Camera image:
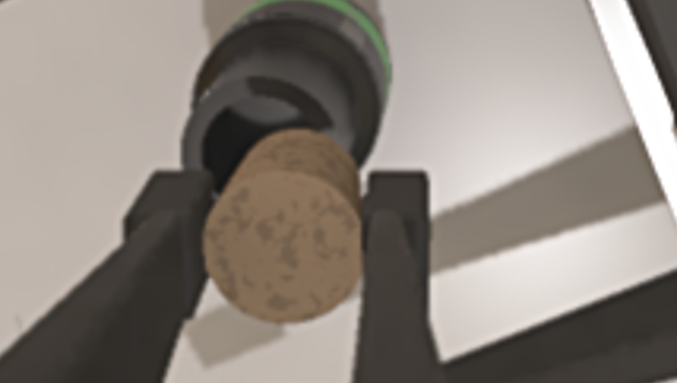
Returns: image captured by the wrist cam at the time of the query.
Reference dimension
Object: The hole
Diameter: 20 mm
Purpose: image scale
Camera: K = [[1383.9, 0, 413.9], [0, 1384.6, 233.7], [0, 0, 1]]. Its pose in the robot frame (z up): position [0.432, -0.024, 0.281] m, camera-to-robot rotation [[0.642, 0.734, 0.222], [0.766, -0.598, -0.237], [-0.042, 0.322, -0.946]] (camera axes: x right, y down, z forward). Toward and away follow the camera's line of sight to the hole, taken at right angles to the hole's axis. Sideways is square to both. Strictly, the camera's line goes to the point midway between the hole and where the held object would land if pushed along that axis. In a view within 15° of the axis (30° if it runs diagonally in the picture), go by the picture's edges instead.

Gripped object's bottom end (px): x=300, y=189
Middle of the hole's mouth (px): x=261, y=157
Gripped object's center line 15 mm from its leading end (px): x=291, y=222
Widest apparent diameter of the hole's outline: 124 px
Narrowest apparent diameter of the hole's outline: 116 px
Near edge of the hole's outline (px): x=286, y=103
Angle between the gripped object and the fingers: 0 degrees
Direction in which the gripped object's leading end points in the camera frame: [0.00, -0.32, 0.95]
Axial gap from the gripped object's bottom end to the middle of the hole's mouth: 27 mm
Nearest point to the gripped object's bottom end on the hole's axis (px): x=234, y=206
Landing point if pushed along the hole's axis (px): x=320, y=141

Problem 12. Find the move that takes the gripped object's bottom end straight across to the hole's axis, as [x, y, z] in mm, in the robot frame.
[-4.1, -9.1, 0.0]

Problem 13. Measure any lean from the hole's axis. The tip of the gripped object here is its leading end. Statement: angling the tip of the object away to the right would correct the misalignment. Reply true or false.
true

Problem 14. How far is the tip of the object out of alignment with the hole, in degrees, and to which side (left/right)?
2 degrees, left

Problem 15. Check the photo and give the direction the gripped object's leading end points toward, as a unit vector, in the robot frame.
[-0.03, -0.03, -1.00]

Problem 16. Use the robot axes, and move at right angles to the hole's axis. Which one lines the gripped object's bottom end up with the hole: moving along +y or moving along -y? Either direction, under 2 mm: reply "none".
-y

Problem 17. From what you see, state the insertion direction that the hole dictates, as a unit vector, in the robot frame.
[0.00, 0.00, -1.00]

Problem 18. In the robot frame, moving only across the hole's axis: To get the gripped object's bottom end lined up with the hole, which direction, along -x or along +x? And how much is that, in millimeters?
-x, 4 mm

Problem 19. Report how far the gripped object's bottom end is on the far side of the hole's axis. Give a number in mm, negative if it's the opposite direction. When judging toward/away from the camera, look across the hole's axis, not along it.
-7

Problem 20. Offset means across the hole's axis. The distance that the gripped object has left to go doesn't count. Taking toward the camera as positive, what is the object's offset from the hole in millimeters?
7 mm
